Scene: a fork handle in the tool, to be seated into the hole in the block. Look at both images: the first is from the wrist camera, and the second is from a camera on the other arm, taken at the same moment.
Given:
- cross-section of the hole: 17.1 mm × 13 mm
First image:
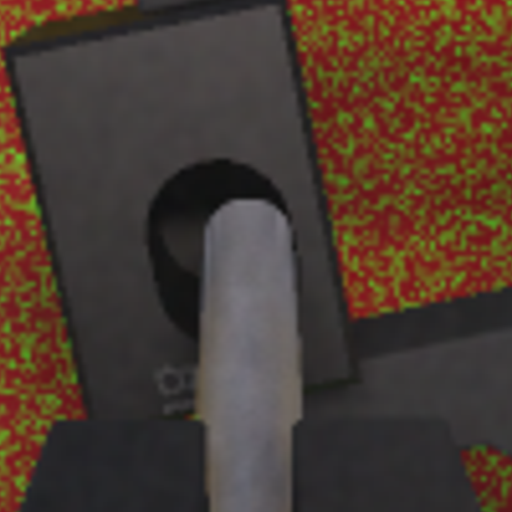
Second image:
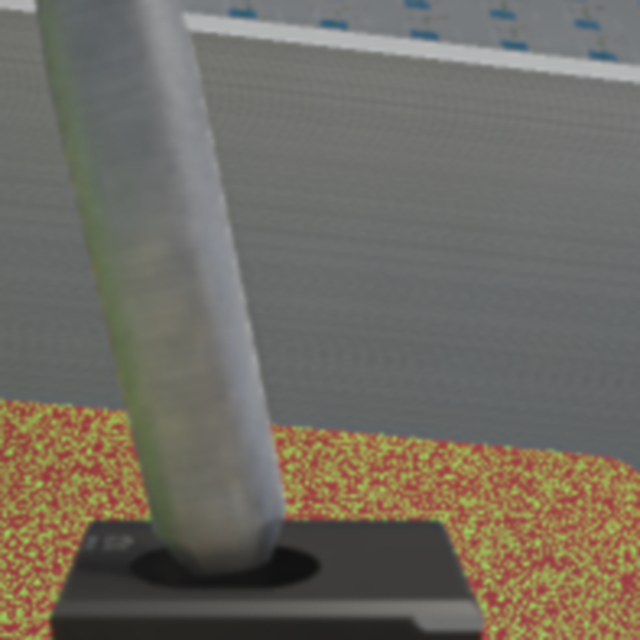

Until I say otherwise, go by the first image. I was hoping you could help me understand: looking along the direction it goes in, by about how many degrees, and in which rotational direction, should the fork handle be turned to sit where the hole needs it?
11° counterclockwise
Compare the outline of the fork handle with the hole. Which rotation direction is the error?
Clockwise
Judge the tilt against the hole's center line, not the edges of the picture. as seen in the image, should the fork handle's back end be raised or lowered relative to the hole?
it should be raised.
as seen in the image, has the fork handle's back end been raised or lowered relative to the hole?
it's been lowered.
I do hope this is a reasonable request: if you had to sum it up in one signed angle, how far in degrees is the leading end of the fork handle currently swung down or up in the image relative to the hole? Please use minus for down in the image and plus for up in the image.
+12°
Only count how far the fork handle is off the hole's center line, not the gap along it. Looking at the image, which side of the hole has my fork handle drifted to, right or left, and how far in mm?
Right, 2.2 mm
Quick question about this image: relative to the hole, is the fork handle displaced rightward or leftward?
It's displaced rightward.
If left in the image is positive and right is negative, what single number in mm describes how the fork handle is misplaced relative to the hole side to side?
-2.2 mm
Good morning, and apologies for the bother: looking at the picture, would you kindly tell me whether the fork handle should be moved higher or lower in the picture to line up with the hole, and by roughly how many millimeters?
Lower, by 0.9 mm
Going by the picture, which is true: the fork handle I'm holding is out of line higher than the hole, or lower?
higher
